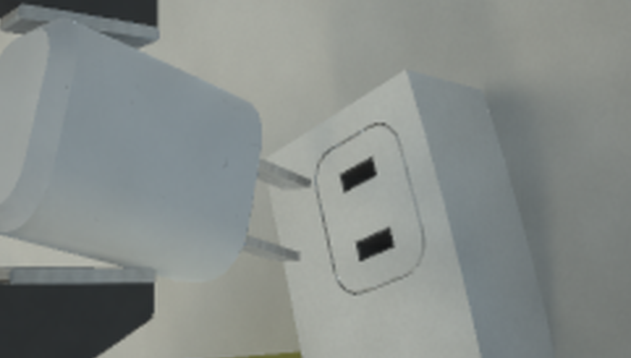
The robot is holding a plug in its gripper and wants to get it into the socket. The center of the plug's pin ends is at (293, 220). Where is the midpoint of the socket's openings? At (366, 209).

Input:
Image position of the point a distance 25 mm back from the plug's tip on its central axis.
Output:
(184, 181)
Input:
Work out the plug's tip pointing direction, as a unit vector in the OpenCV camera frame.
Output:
[0.76, 0.23, 0.61]
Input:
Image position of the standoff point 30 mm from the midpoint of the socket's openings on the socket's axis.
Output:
(227, 200)
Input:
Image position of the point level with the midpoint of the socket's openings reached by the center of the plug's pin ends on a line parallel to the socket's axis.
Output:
(329, 222)
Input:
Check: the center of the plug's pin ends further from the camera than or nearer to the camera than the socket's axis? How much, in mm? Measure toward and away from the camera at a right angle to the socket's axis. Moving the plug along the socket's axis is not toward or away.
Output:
8.8 mm further
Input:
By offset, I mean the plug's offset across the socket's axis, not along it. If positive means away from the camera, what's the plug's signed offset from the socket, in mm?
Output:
+8.8 mm
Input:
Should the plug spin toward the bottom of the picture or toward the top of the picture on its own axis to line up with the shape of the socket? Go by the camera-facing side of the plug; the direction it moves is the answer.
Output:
Up
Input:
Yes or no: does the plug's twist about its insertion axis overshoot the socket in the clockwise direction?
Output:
Yes
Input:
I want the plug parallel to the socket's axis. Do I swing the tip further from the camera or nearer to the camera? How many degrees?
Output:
5.0 degrees nearer
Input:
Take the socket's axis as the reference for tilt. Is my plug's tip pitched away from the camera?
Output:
Yes.
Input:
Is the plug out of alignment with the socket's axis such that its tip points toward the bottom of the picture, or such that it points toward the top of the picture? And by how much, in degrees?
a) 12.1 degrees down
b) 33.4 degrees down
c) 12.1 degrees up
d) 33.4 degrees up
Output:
a
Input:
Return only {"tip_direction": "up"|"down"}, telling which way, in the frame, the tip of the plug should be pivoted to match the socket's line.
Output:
{"tip_direction": "up"}
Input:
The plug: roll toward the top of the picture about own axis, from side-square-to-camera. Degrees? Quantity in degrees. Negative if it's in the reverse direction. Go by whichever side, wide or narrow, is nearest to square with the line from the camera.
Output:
15.5
